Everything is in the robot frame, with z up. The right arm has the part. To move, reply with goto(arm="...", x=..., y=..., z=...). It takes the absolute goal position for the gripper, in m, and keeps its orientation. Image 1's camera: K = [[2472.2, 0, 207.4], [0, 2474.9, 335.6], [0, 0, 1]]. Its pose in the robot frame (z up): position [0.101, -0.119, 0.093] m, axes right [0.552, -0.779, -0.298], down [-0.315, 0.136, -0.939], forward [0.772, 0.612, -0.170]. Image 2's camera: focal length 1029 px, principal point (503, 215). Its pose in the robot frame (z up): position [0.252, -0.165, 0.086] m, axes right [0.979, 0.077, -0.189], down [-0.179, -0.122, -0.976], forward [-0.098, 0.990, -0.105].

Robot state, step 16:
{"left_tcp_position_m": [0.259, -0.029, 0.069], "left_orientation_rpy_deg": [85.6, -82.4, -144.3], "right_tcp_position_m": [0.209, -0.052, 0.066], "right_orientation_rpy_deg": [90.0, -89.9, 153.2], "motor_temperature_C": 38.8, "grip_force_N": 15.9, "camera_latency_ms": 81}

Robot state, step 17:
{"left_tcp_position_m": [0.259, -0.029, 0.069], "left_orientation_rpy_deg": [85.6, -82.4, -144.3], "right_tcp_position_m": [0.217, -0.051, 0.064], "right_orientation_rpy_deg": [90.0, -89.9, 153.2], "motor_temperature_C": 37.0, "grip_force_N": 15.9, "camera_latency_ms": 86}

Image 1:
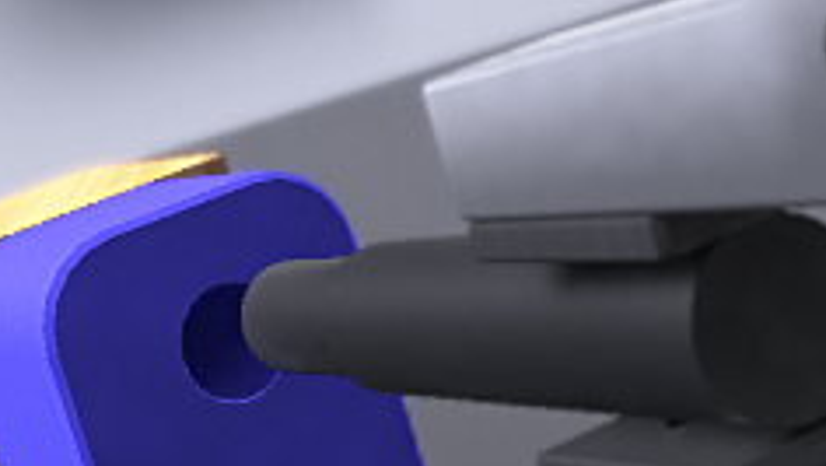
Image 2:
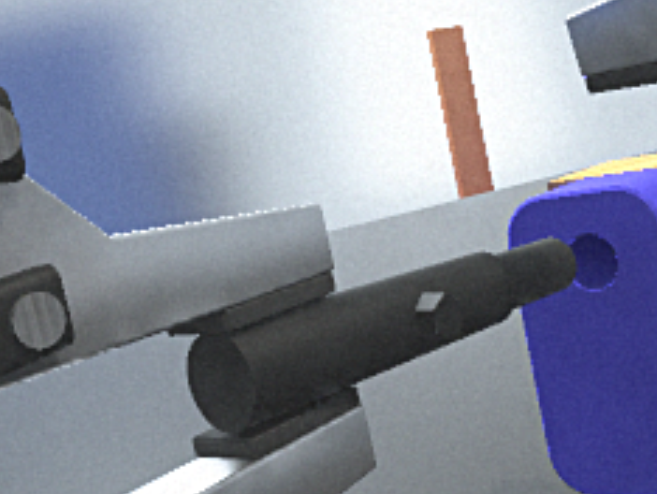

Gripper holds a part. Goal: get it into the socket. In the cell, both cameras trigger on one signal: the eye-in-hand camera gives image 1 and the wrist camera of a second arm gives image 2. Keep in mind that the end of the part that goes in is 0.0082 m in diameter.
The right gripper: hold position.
goto(arm="right", x=0.217, y=-0.051, z=0.064)
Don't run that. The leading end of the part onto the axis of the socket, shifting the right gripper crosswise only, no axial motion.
goto(arm="right", x=0.217, y=-0.051, z=0.062)
